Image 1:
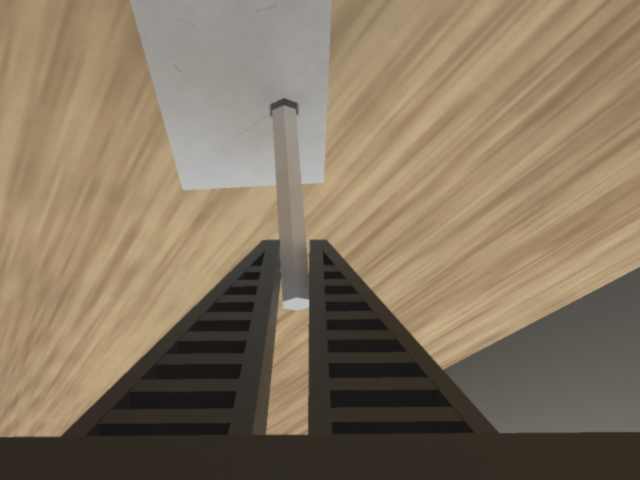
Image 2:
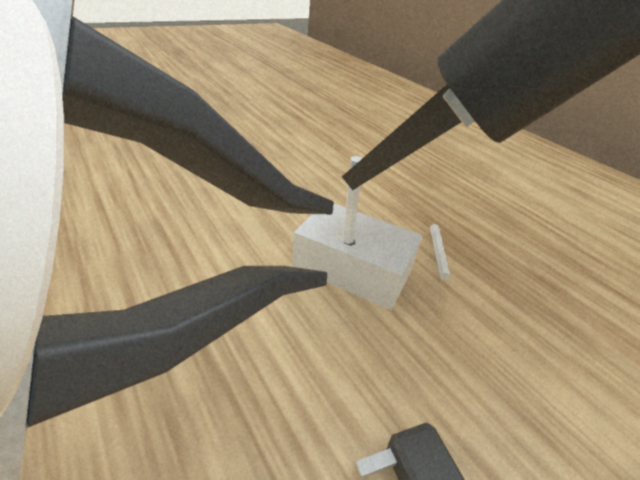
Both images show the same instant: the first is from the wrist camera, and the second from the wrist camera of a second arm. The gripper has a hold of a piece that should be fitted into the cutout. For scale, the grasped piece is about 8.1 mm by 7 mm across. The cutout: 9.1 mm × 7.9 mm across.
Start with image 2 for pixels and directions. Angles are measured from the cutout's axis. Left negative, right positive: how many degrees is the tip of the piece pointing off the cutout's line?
2°
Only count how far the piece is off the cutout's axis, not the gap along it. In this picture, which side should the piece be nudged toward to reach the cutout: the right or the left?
It should be nudged toward the right.
